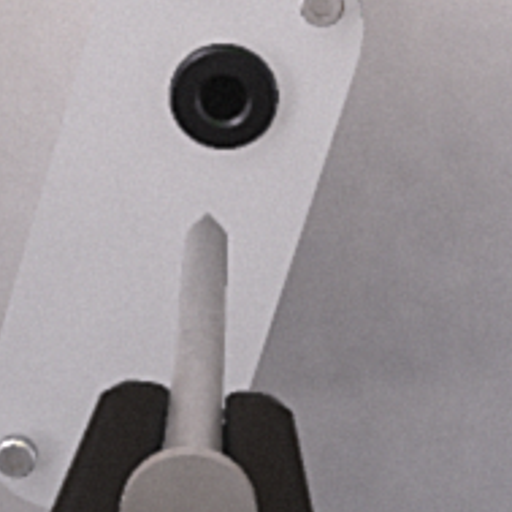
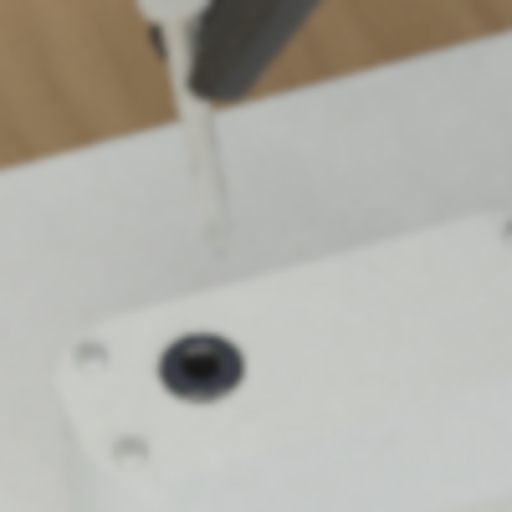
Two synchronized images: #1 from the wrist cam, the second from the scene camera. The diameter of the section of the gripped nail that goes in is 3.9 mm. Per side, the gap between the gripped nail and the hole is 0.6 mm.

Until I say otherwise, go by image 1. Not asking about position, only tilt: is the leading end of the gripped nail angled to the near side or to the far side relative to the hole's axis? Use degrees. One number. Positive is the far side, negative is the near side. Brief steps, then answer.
Leading end at (208, 216)
30 mm back along its center line: (197, 374)
If it were straight, that would be at (184, 405)
The difference has a component of 31.6 px to the near side
At about 12.25 px/mm, that's 31.6 / 12.25 = 2.6 mm
Its rear end leans asin(2.6 / 30) = 5° that way, so its leading end points to the far side
Answer: 5
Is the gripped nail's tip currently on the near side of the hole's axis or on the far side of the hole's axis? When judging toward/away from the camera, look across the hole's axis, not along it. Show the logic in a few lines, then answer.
Image 1: leading end at (208, 216), hole at (223, 100)
Image 2: leading end at (222, 257), hole at (201, 363)
Let g be the gap along the axis, d the offset away from image 1's camera, and s the offset to the right in image 1
s ≈ -0.1 mm
In image 1 it looks 10.6 mm out along the axis: 0.39 g + 0.92 d = 10.6
In image 2 it looks 13.0 mm out along the axis: 0.65 g + 0.34 d + 0.68 s = 13.0
Solving: g = 18.1 mm, d = 3.9 mm
Answer: Far side
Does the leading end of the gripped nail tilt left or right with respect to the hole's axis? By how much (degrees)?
Left, 1°
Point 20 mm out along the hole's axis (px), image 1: (212, 187)
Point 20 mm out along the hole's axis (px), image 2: (195, 259)
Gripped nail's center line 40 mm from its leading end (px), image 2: (182, 40)
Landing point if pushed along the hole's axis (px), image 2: (227, 352)
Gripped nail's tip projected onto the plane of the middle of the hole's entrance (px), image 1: (218, 134)
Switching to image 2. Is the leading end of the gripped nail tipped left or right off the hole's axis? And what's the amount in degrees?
Right, 5°
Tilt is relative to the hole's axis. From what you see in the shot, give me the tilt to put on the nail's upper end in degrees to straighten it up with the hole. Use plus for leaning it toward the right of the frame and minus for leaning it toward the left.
5°
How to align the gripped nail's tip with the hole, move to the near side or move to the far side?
Near side
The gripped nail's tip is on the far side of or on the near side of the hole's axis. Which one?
Far side
